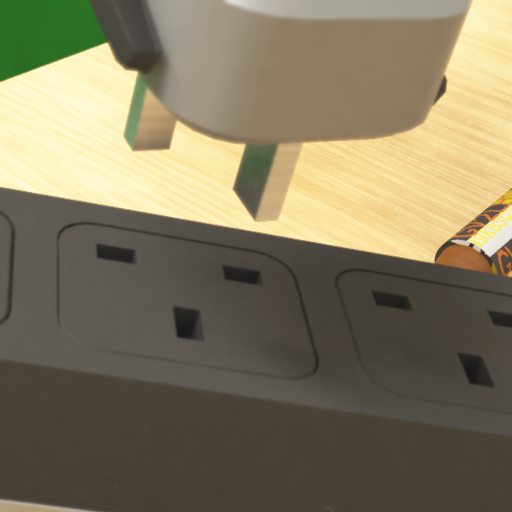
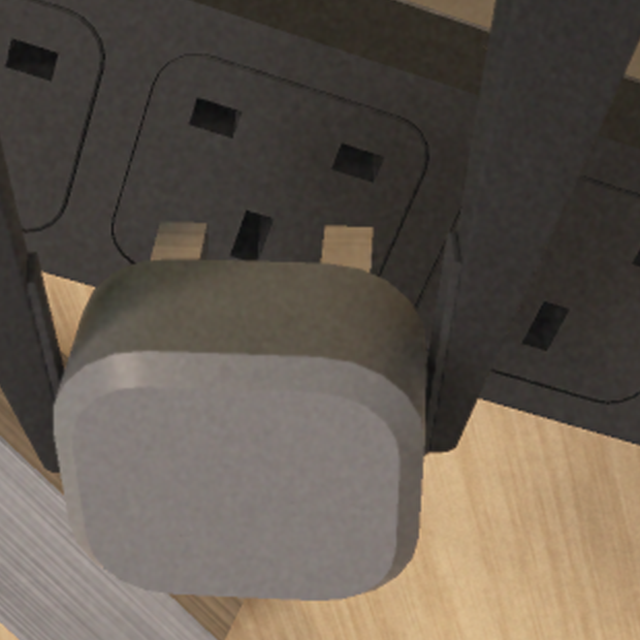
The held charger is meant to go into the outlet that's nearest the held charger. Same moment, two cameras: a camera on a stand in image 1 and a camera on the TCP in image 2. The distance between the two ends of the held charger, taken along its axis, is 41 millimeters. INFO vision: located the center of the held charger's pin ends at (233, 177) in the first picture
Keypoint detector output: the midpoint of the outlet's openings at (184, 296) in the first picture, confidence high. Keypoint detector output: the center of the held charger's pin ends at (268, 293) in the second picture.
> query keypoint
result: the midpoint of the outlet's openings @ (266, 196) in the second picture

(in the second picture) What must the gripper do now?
Tilt the held charger's tail end 3 degrees right and 4 degrees to the near side, pivoting on its leading end. Turn it 20 degrees clockwise, as seen from its tail end. Move the held charger 1.0 mm left and 2.1 mm to the near side. Then push it straight in.
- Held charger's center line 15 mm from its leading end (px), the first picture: (258, 94)
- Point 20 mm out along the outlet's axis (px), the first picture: (216, 192)
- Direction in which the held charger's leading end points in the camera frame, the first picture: [-0.21, 0.78, 0.59]
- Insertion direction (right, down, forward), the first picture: [-0.25, 0.82, 0.51]
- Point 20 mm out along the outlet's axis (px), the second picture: (263, 264)
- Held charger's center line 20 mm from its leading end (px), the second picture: (254, 384)
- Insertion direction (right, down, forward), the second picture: [0.03, -0.63, 0.78]
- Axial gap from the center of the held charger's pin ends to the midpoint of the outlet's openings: 24.0 mm
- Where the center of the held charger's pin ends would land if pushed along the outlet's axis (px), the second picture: (272, 208)
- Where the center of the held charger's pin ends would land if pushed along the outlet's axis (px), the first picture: (194, 304)

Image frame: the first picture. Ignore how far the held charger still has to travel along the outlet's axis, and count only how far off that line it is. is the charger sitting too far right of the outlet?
yes
